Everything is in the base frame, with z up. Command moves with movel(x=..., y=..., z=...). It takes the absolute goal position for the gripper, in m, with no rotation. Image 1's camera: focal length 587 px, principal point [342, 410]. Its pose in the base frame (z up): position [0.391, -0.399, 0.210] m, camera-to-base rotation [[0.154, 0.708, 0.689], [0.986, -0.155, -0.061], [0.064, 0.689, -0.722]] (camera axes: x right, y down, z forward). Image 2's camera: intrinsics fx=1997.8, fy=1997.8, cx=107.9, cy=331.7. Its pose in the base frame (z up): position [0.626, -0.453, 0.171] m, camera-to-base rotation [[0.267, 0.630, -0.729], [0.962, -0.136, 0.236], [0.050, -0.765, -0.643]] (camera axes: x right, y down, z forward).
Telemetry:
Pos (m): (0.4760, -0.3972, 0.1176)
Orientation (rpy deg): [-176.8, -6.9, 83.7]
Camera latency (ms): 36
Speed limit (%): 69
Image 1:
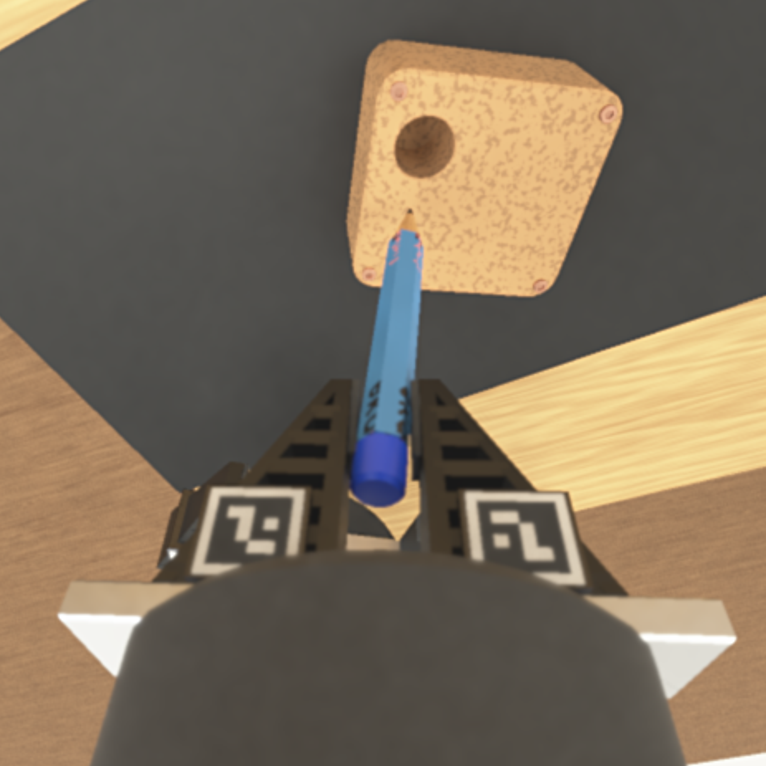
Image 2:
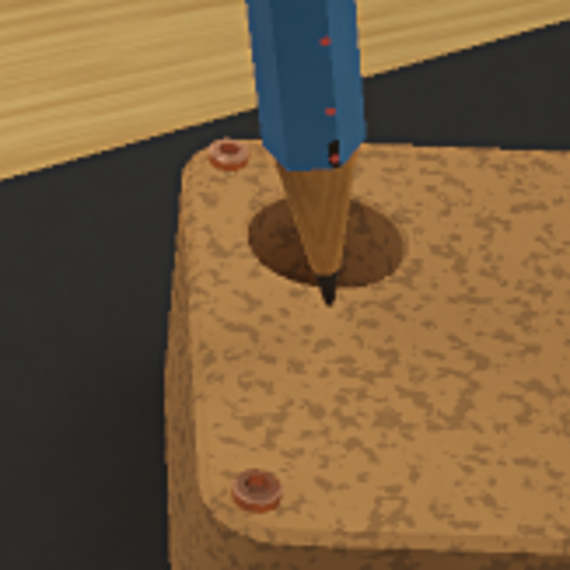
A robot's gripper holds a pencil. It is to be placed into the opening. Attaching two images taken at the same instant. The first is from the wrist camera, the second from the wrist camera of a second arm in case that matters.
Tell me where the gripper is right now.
(0.4760, -0.3972, 0.1176)
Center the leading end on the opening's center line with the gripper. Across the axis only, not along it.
movel(x=0.4600, y=-0.3911, z=0.1176)
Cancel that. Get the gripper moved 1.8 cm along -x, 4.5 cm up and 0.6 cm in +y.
movel(x=0.4580, y=-0.3912, z=0.1626)
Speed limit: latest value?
69%
